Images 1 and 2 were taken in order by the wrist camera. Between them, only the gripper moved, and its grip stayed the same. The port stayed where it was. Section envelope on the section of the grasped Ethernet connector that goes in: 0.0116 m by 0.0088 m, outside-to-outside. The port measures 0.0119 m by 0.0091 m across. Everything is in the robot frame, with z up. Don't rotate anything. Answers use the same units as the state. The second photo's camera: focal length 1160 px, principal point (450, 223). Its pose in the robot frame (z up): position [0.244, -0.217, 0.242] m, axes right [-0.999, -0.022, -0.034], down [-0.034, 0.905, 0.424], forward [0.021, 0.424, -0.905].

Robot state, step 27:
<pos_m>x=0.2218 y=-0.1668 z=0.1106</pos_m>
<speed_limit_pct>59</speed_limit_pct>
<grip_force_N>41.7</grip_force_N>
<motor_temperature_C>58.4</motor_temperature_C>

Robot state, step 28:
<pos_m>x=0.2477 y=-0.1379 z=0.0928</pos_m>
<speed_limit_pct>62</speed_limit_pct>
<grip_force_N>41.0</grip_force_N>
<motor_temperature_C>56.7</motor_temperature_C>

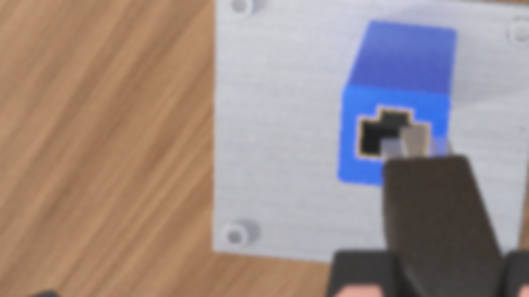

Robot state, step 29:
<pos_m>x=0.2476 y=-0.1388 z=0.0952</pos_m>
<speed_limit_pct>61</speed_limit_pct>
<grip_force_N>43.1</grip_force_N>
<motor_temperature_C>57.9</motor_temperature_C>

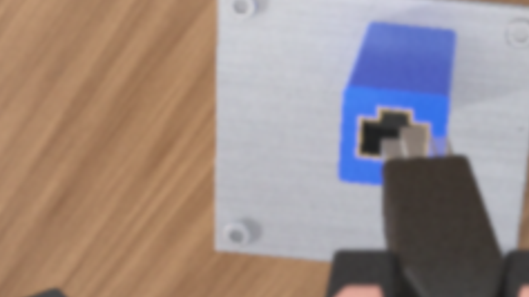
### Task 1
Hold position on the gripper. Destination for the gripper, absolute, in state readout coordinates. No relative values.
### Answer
x=0.2476 y=-0.1388 z=0.0952
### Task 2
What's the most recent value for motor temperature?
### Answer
57.9 C
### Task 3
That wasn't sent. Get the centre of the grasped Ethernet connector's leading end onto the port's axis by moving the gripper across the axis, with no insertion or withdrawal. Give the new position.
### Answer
x=0.2521 y=-0.1383 z=0.0952
